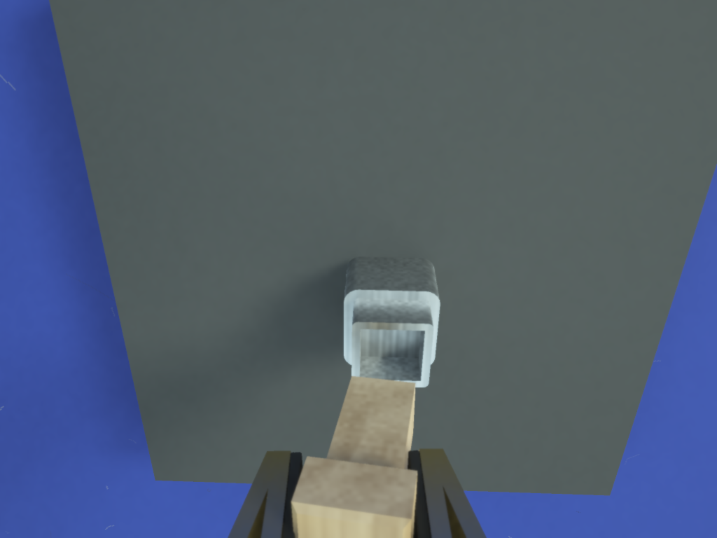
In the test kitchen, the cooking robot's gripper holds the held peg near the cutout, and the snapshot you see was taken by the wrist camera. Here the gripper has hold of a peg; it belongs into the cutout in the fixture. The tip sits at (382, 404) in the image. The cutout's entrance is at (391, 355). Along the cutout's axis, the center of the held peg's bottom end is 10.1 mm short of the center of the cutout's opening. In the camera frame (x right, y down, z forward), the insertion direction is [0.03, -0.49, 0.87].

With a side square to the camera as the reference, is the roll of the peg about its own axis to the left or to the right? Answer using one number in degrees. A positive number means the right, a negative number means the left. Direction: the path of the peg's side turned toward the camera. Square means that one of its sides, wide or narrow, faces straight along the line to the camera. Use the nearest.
-9

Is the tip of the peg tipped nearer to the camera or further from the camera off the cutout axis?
Further

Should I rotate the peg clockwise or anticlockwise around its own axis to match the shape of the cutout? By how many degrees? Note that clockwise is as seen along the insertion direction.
1° clockwise

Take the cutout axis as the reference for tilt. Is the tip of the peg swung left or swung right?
It's swung right.

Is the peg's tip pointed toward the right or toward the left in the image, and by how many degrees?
Toward the right, 9°

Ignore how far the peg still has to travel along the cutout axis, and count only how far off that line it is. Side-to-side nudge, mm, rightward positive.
1.9 mm

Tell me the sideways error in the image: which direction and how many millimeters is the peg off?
Left, 1.9 mm

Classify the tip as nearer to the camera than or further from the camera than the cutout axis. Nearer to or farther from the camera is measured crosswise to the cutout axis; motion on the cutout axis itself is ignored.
Further

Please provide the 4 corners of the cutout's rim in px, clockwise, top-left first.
(360, 329), (425, 330), (420, 381), (359, 379)

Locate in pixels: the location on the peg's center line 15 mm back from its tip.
(370, 462)

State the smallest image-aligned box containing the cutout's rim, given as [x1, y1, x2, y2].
[359, 329, 425, 381]

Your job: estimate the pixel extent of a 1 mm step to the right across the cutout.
5.0

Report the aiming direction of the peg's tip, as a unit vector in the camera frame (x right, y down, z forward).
[0.18, -0.45, 0.87]

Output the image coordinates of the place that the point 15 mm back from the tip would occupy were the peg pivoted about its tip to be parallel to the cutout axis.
(383, 466)

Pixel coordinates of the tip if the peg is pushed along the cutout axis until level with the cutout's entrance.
(382, 370)

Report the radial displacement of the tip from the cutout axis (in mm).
4.2
